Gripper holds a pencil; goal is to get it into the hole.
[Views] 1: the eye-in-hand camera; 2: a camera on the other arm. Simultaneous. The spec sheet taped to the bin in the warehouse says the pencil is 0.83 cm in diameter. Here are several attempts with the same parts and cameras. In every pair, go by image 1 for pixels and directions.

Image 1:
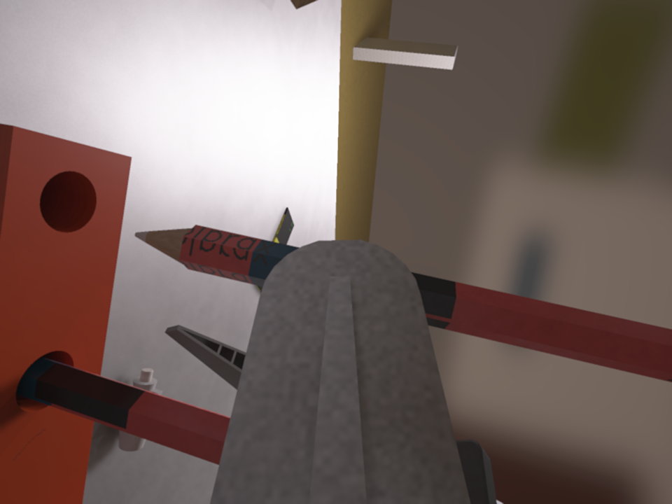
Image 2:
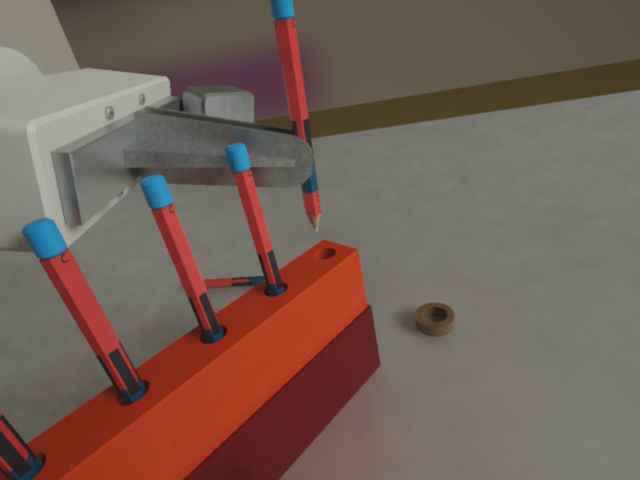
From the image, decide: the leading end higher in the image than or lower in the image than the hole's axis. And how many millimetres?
Lower, 3.3 mm
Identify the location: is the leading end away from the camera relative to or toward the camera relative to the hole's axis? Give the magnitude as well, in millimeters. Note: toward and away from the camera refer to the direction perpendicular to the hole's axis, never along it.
Away, 1.0 mm
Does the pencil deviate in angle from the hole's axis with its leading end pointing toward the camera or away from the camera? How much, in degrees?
Toward, 6°
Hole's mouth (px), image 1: (70, 202)
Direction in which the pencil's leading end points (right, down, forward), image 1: [-0.97, -0.21, 0.11]

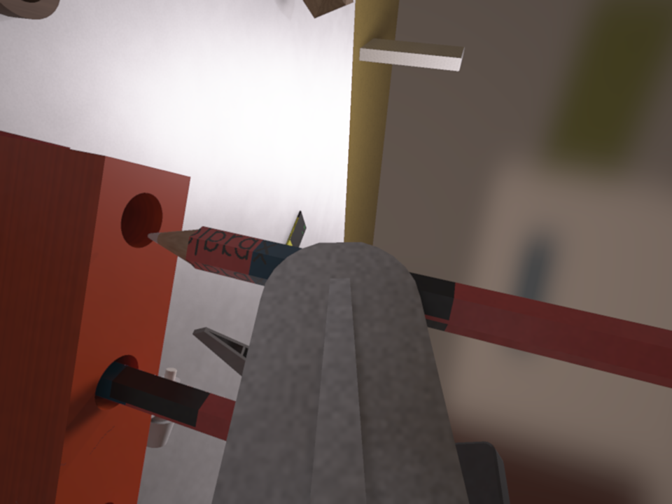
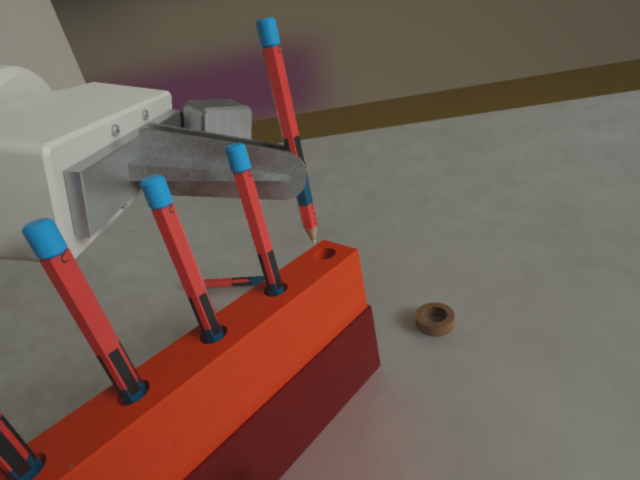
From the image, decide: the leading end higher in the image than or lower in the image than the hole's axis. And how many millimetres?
Lower, 2.7 mm
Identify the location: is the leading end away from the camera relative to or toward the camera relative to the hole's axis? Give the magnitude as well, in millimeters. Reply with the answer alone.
Toward, 4.3 mm
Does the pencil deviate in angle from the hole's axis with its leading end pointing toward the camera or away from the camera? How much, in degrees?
0°
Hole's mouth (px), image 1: (143, 220)
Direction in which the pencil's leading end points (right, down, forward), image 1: [-0.95, -0.21, 0.21]

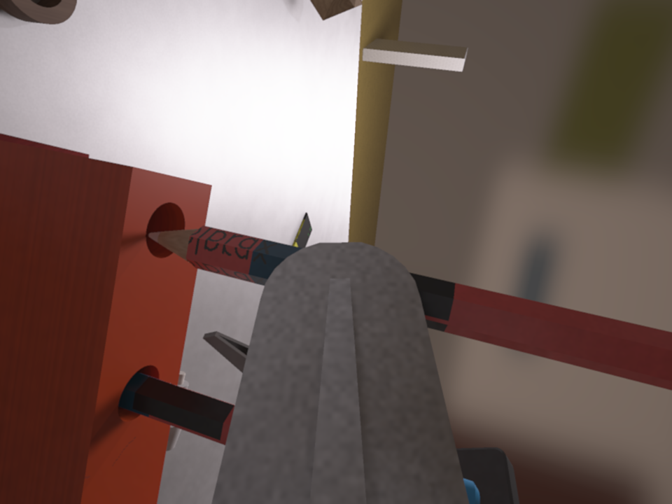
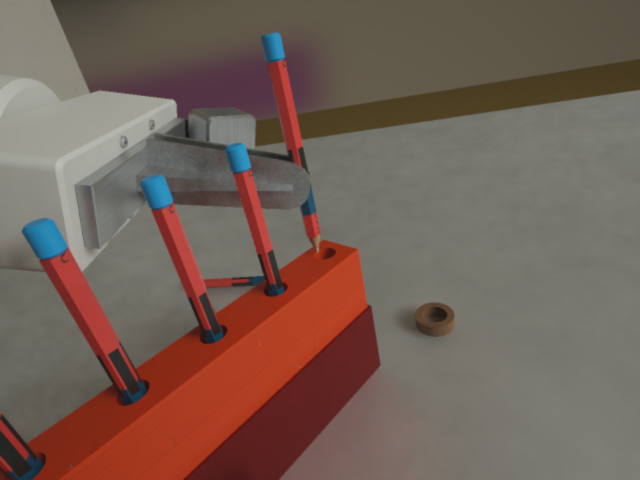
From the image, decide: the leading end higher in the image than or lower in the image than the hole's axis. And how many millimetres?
Lower, 1.7 mm
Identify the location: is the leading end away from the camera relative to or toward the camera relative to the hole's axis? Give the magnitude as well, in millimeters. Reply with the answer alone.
Toward, 4.6 mm
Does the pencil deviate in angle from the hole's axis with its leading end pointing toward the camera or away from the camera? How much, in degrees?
0°
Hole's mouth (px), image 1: (166, 230)
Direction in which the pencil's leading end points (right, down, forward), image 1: [-0.95, -0.21, 0.22]

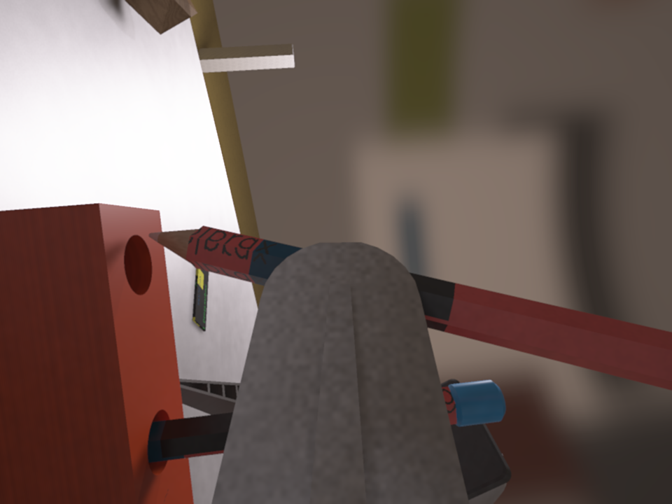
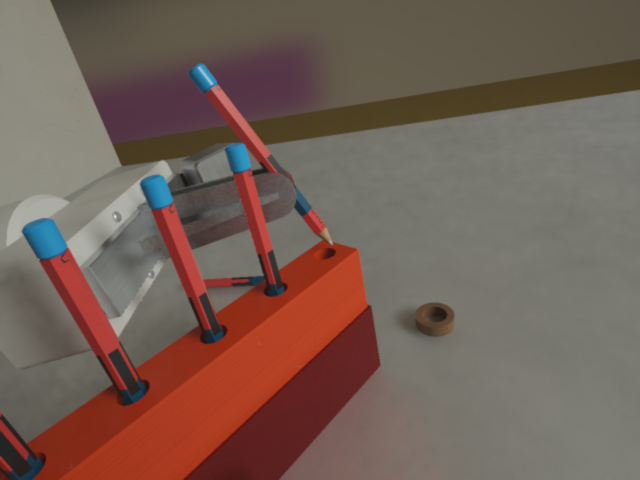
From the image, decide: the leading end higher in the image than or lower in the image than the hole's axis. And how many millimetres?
Higher, 5.6 mm
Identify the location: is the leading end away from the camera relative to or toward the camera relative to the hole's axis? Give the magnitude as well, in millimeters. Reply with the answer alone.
Away, 0.4 mm
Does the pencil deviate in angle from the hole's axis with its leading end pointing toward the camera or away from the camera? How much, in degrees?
Away, 18°
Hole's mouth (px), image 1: (139, 264)
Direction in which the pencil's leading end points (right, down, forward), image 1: [-0.95, -0.21, 0.22]

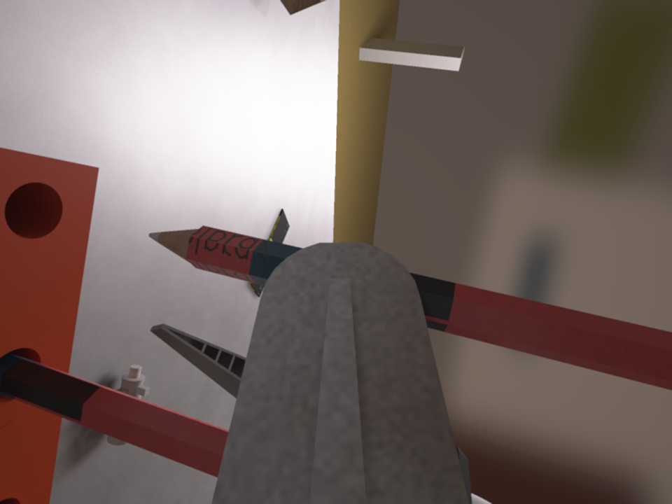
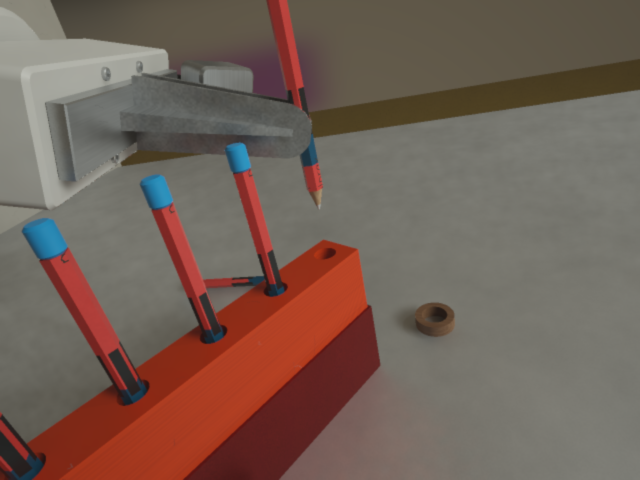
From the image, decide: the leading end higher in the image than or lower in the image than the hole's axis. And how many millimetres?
Higher, 0.7 mm
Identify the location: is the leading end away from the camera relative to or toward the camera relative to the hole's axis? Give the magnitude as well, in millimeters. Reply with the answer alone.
Away, 1.8 mm
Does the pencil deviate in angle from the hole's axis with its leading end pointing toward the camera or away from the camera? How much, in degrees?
0°
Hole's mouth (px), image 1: (35, 210)
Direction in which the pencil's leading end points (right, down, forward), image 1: [-0.95, -0.21, 0.22]

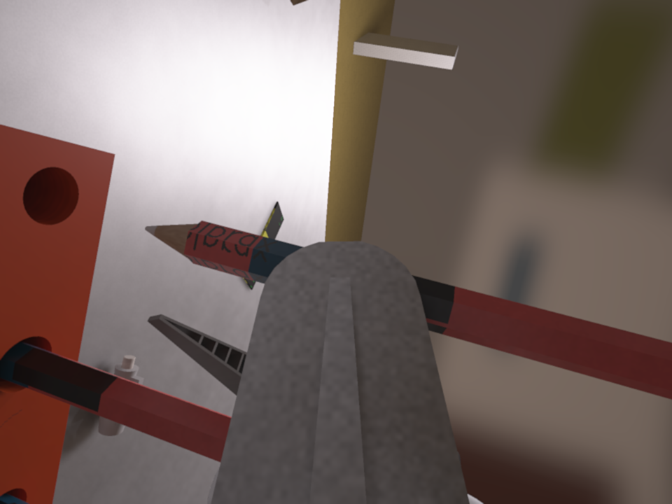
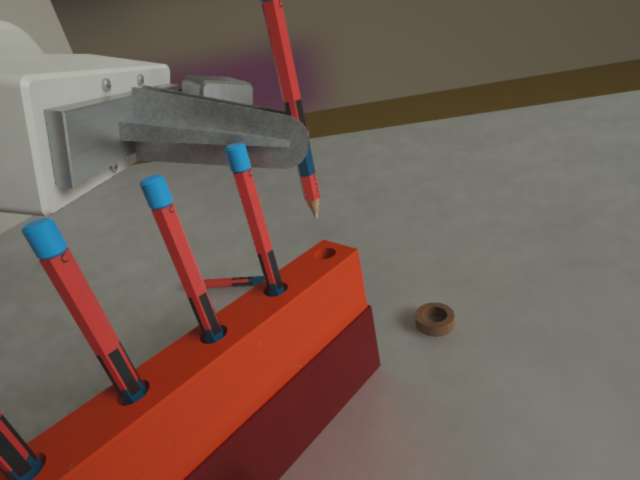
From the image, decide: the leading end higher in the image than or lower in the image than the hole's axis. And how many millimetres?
Lower, 1.3 mm
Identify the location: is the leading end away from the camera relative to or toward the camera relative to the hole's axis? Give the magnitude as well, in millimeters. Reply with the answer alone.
Away, 0.8 mm
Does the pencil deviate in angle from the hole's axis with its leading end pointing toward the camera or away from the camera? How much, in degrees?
0°
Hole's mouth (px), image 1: (52, 196)
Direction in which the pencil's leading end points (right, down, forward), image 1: [-0.95, -0.24, 0.18]
